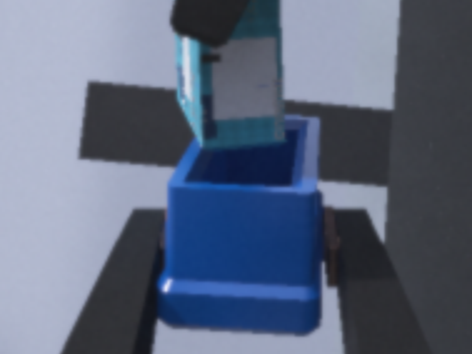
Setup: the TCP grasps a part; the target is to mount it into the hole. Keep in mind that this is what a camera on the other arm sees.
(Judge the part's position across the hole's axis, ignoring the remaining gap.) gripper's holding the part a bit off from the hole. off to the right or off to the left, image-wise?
to the left
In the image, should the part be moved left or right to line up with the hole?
Right
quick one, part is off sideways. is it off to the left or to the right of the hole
to the left
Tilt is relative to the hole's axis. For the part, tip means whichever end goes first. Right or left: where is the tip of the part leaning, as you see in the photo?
right
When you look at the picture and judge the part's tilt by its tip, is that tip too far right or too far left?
The tip is too far right.
